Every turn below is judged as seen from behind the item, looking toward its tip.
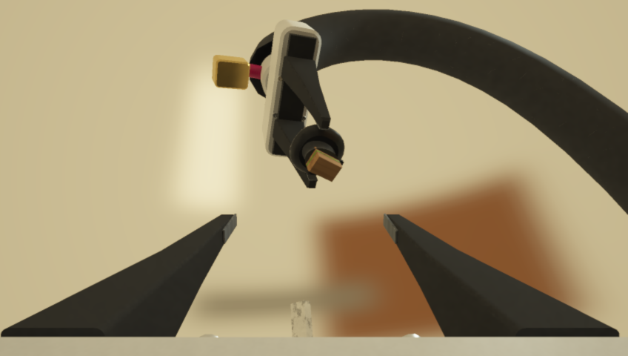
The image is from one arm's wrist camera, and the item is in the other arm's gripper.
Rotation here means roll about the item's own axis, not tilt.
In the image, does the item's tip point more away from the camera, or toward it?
toward
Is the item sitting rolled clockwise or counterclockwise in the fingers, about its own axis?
counterclockwise
